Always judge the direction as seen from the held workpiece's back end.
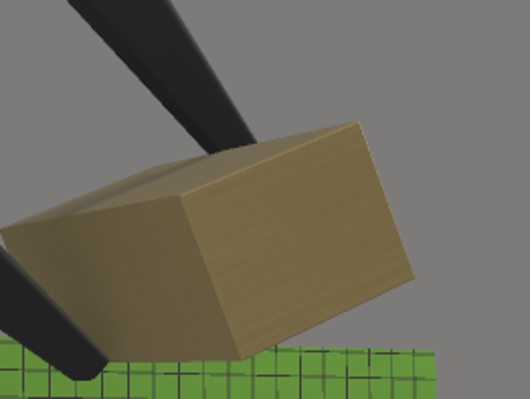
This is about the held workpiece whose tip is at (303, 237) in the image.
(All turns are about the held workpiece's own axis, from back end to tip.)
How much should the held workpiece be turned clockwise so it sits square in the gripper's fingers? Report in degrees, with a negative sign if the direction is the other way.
23
